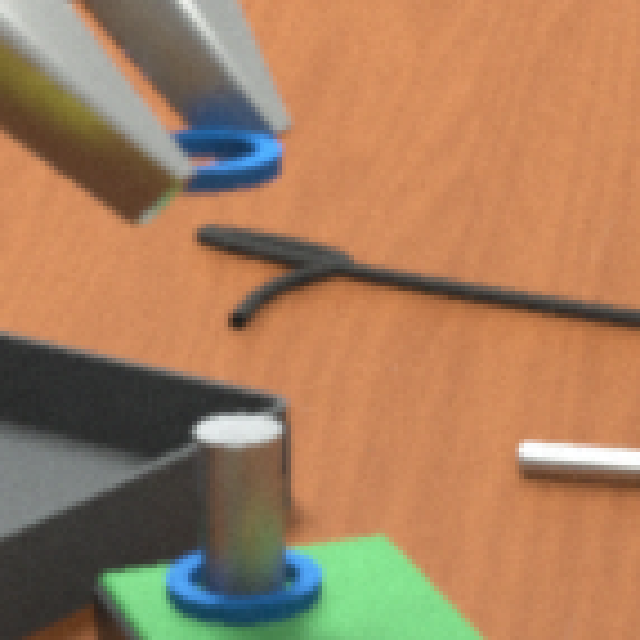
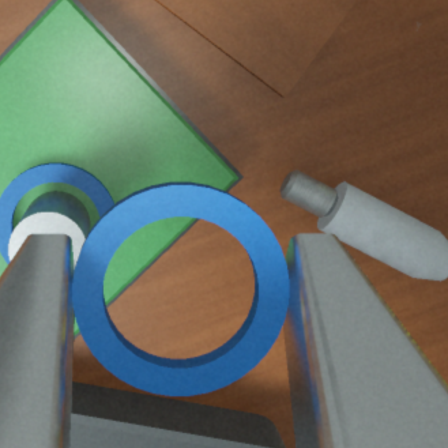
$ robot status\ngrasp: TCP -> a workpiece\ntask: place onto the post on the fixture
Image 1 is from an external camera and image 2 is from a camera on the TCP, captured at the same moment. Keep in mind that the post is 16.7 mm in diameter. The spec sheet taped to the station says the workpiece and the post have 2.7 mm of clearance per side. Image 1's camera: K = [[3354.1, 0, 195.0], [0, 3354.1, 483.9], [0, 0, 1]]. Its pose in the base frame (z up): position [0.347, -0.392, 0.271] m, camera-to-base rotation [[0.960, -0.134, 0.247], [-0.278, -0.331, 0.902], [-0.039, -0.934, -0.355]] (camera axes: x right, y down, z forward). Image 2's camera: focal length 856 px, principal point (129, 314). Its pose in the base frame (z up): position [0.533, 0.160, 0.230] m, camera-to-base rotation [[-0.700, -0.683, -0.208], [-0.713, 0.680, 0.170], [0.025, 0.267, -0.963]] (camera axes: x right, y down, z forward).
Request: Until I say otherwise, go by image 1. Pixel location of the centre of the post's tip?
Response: (238, 429)
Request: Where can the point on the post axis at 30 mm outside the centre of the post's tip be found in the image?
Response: (233, 281)
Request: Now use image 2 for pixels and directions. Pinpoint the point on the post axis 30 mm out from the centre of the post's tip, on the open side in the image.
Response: (36, 284)
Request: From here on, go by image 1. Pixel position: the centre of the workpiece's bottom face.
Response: (197, 173)
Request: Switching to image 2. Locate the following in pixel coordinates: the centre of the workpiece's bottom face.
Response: (179, 287)
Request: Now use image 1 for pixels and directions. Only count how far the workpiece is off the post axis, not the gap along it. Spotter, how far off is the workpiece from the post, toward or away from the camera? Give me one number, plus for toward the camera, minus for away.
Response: +23.2 mm
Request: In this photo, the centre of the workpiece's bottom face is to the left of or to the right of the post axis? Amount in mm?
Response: 5.7 mm left
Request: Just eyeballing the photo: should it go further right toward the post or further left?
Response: It should go further right.
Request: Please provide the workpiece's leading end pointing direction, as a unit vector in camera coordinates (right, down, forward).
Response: [0.03, 0.94, 0.33]
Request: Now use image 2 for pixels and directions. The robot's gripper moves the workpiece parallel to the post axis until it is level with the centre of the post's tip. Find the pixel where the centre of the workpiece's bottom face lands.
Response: (156, 222)
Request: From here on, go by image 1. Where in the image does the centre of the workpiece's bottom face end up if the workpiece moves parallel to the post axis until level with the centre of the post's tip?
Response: (209, 472)
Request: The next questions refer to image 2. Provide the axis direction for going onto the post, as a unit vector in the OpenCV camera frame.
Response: [-0.03, -0.27, 0.96]
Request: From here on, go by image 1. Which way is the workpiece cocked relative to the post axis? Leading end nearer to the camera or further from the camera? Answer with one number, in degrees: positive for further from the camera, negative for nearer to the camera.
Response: -1
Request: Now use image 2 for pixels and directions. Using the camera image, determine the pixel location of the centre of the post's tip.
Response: (48, 251)
